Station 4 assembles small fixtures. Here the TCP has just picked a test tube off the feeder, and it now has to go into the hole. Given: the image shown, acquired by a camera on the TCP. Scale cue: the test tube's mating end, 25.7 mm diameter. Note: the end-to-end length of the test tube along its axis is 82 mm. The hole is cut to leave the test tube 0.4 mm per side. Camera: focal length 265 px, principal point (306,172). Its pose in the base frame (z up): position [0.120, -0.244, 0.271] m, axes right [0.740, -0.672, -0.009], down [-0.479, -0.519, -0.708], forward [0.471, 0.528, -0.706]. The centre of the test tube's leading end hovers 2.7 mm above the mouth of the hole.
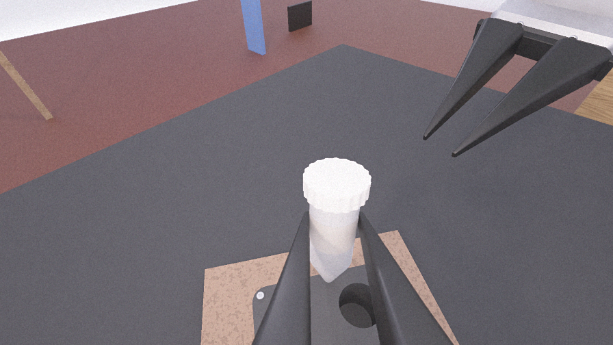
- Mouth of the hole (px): (360,304)
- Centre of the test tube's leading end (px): (328,278)
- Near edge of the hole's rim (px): (356,326)
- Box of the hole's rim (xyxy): [338, 282, 382, 328]
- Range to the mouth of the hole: 18.6 cm
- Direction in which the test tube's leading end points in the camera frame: [0.00, 0.82, 0.57]
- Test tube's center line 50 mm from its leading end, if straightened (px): (333,236)
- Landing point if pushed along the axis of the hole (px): (328,279)
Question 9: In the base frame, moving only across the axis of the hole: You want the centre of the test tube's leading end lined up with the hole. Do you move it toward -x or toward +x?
+x
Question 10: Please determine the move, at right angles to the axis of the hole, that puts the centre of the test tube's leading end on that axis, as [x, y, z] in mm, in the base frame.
[3.7, -24.0, 0.0]
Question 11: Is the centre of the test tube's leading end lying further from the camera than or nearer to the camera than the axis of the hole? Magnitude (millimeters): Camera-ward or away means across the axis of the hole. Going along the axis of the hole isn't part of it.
Further, 8.5 mm
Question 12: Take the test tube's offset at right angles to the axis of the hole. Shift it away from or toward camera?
Toward
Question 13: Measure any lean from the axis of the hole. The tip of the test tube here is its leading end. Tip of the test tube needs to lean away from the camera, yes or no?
Yes
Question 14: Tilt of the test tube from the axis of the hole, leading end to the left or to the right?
Right
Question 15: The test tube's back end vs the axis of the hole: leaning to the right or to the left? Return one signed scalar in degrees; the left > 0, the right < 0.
3
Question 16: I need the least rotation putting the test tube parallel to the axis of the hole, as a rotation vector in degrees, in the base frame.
[7, -7, 0]
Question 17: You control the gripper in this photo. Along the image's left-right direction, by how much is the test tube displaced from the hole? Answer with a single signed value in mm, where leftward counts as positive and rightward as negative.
+22.7 mm
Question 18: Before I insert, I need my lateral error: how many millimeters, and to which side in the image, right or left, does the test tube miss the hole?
22.7 mm, left
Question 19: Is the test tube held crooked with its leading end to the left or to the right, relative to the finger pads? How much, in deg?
0°
